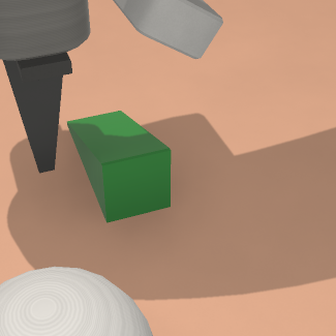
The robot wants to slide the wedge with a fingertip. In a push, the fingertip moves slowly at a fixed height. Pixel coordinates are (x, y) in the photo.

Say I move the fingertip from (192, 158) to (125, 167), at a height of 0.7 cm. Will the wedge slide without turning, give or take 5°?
Yes
